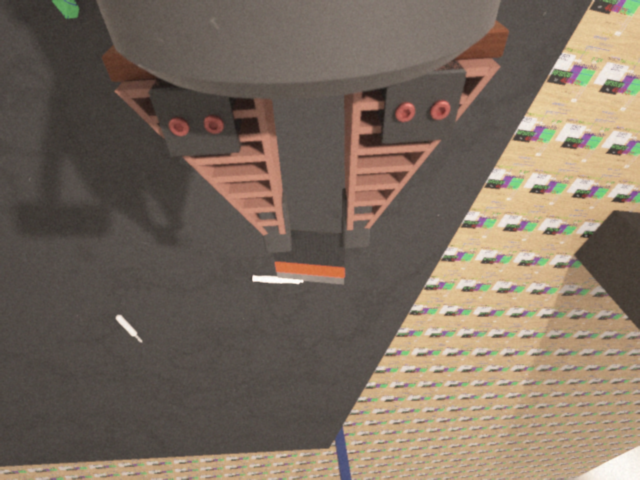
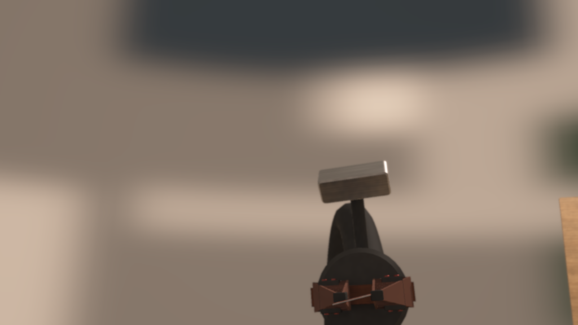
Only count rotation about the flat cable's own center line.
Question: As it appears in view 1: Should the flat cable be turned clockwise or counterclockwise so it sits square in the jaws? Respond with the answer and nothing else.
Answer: Counterclockwise
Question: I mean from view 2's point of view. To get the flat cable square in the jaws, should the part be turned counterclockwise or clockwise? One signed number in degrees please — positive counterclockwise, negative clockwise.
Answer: -11
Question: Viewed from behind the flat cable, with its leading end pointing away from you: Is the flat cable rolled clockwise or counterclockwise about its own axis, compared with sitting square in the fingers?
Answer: Clockwise
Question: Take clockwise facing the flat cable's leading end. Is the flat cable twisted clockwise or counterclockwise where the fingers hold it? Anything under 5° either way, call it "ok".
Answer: Counterclockwise
